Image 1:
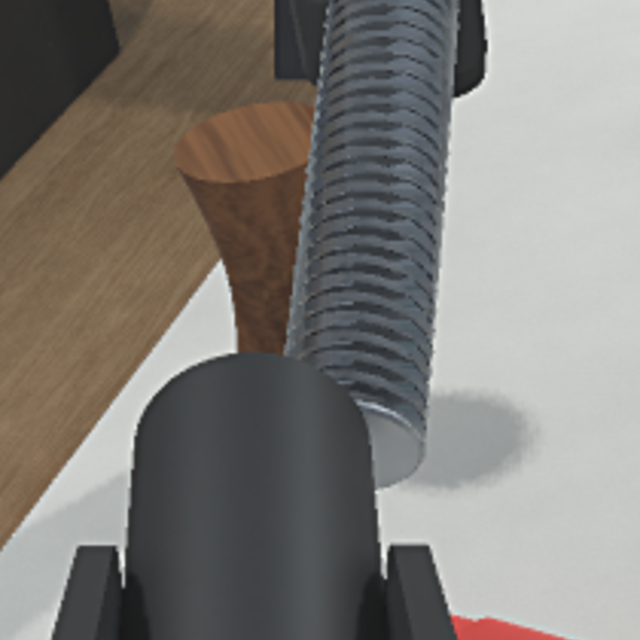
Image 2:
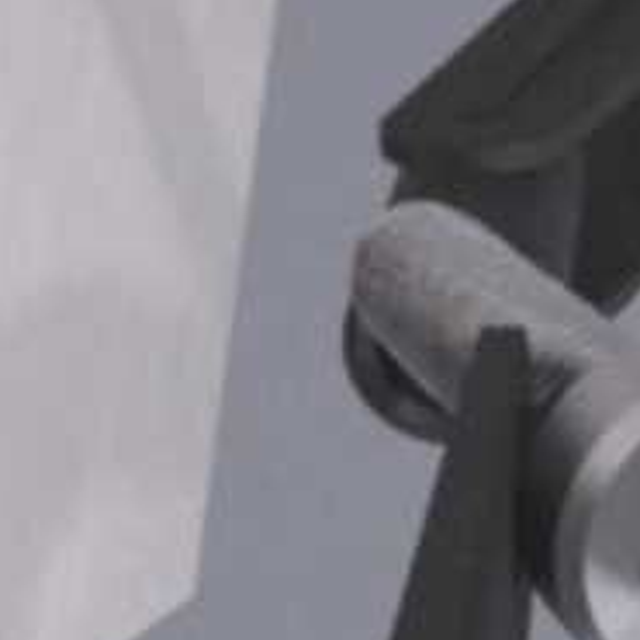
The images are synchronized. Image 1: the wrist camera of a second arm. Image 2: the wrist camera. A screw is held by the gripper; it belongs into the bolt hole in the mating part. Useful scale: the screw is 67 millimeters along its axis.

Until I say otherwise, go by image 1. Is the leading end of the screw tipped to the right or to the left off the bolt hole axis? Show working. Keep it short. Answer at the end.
Leading end at (348, 452)
30 mm back along its center line: (377, 164)
If it were straight, that would be at (334, 263)
The difference has a component of 44.7 px to the right
At about 11.46 px/mm, that's 44.7 / 11.46 = 3.9 mm
Its back end leans asin(3.9 / 30) = 7° that way, so its leading end points to the left
Answer: Left
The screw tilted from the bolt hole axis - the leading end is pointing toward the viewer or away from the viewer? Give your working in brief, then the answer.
Leading end at (348, 452)
30 mm back along its center line: (377, 164)
If it were straight, that would be at (334, 263)
The difference has a component of 107.7 px toward the viewer
At about 10.39 px/mm, that's 107.7 / 10.39 = 10.4 mm
Its back end leans asin(10.4 / 30) = 20° that way, so its leading end points away from the viewer
Answer: Away
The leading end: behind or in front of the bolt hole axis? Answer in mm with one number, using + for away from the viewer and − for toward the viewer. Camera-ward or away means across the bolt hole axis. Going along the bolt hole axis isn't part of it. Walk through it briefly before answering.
Image 1: leading end at (348, 452), bolt hole at (252, 454)
Image 2: leading end at (419, 273), bolt hole at (451, 346)
Let g be the gap along the axis, d the offset away from image 1's camera, and s the offset to the right in image 1
s ≈ 7.4 mm
In image 1 it looks 0.1 mm out along the axis: 0.56 g - 0.83 d + 0.04 s = 0.1
In image 2 it looks -3.8 mm across the axis (right is positive): -0.97 d - 0.23 s = -3.8
Solving: g = 2.9 mm, d = 2.2 mm
Answer: 2.2
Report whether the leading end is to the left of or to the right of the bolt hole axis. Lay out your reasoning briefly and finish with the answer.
Leading end at (348, 452), bolt hole at (252, 454)
Gap along the axis ≈ 2.8 mm
Pushed straight in, it lands at (350, 473)
Its miss has a component of 97.1 px to the right
Scale that way ≈ 13.18 px/mm
Offset = 97.1 / 13.18 = 7.4 mm
Answer: Right
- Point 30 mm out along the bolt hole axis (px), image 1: (250, 261)
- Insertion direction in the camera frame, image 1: [0.01, 0.63, -0.77]
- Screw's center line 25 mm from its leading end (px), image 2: (508, 351)
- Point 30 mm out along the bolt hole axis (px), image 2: (410, 511)
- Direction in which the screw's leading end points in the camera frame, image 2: [-0.36, -0.29, 0.89]
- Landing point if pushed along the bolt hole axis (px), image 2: (423, 260)
